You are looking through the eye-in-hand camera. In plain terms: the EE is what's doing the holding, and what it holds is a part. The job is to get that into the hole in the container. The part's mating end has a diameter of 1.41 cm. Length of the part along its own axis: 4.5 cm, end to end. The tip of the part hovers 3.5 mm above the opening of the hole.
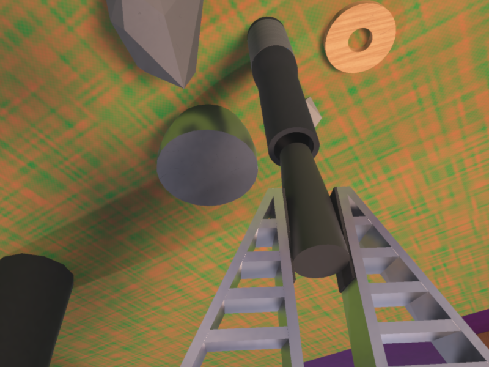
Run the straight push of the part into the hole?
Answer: Yes. It's lined up and straight, so push it straight in.
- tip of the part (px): [295, 155]
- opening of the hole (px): [293, 148]
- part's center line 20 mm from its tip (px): [304, 195]
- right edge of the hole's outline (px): [313, 143]
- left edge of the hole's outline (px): [274, 153]
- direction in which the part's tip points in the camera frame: [-0.05, -0.68, 0.73]
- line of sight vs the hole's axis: 39°
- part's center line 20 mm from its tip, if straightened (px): [305, 195]
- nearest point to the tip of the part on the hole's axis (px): [295, 154]
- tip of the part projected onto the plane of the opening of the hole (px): [293, 148]
